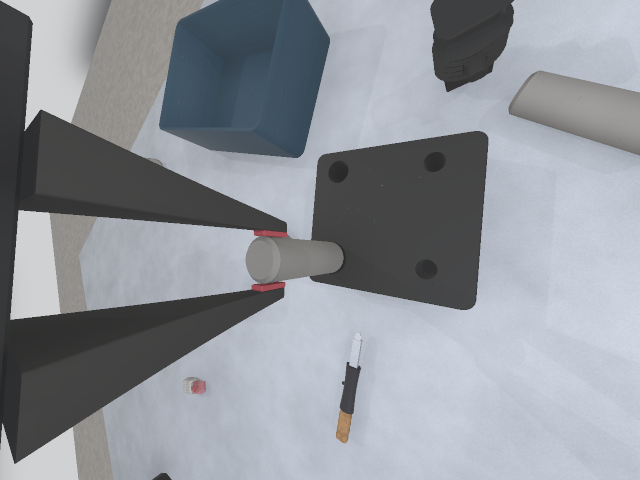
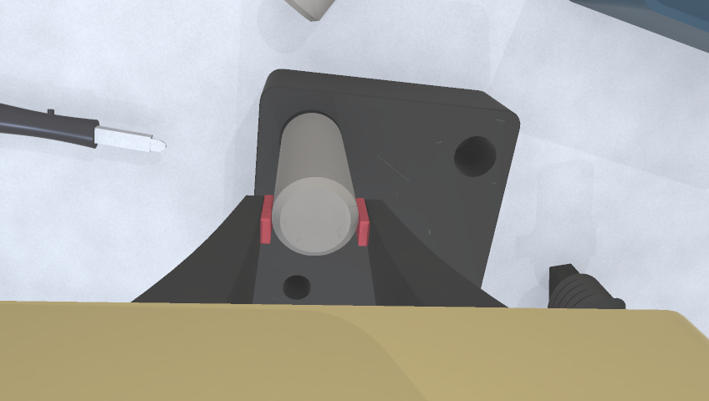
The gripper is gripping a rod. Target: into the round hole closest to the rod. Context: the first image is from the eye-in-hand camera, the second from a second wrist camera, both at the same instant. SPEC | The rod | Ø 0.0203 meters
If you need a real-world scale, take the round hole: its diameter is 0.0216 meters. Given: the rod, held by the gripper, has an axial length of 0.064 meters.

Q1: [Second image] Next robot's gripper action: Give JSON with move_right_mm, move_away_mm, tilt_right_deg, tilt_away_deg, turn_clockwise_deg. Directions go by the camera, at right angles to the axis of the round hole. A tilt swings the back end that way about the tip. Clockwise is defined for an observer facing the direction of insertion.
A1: {"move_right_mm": -0.3, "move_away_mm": 0.1, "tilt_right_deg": 0, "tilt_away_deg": 0, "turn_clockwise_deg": 0}
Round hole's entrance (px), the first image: [331, 257]
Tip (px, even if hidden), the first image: [330, 257]
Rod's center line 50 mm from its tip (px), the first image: [281, 259]
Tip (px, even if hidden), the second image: [311, 140]
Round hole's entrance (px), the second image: [311, 141]
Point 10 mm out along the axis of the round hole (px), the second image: [311, 150]
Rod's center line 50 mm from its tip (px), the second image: [314, 197]
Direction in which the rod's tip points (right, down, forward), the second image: [-0.08, -0.39, 0.92]
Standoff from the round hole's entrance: 0.0 cm
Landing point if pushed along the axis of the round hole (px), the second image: [311, 140]
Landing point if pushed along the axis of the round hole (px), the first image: [330, 257]
